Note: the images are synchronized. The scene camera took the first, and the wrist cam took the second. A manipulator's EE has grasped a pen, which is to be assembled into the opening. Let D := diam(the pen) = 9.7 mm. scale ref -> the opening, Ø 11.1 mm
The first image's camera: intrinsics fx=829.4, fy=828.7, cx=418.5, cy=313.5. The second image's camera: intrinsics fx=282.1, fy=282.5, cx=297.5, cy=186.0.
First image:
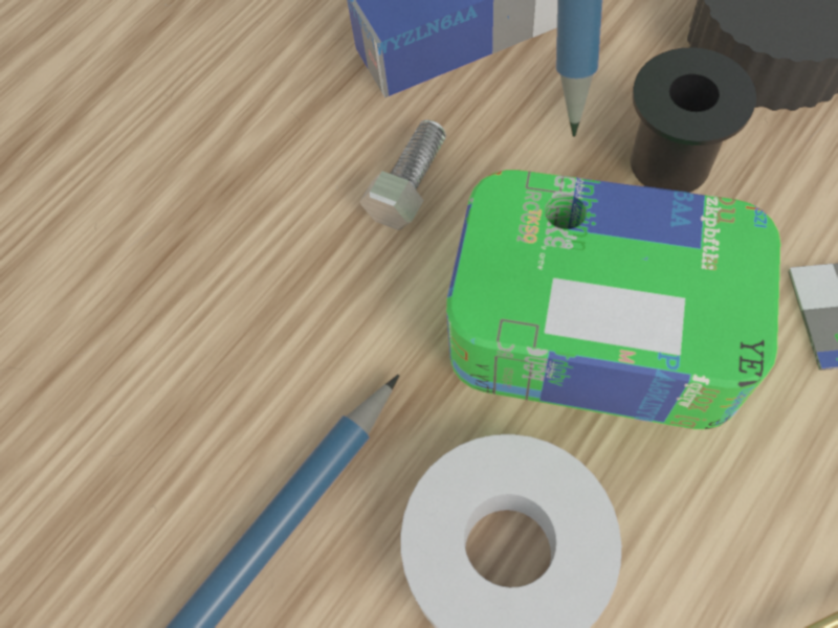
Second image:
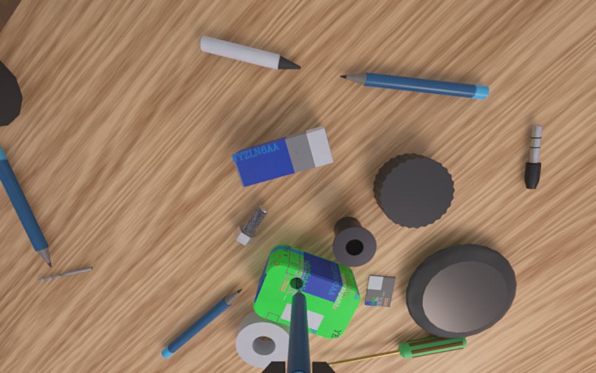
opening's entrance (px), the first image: [565, 211]
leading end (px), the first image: [574, 135]
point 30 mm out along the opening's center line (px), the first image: [577, 140]
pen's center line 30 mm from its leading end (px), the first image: [578, 22]
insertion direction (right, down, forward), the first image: [0.06, 0.44, 0.90]
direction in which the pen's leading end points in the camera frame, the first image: [0.10, 0.68, 0.73]
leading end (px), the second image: [299, 289]
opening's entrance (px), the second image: [296, 283]
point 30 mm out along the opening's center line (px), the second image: [295, 309]
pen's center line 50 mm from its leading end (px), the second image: [299, 321]
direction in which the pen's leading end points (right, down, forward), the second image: [0.01, 0.02, 1.00]
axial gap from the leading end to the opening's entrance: 20.5 mm
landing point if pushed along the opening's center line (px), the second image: [299, 273]
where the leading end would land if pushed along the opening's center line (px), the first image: [566, 183]

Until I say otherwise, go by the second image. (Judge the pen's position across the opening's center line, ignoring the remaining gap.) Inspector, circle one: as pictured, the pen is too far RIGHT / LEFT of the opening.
Right

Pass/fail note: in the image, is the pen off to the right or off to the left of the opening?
Off to the right

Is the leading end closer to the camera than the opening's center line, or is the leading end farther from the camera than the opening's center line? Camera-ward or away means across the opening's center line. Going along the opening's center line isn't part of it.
closer

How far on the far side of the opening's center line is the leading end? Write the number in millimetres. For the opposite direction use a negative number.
-8.7

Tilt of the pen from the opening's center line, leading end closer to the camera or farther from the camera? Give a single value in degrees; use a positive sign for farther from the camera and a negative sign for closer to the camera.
17

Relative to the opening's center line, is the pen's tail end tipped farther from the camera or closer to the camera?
closer

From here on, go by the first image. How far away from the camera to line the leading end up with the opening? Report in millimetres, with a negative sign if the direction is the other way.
-8.9
